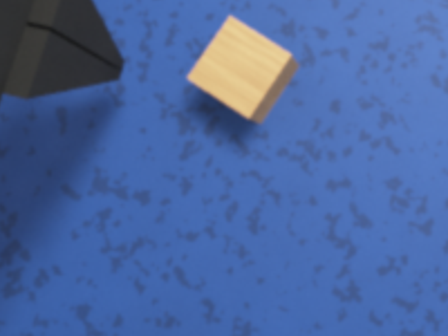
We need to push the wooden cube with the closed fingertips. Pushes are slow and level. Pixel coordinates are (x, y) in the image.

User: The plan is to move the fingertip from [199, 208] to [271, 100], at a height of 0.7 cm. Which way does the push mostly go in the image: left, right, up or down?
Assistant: up

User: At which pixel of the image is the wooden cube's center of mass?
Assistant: [245, 71]

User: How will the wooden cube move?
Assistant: It slides, and turns counterclockwise by about 35° (seen from above).
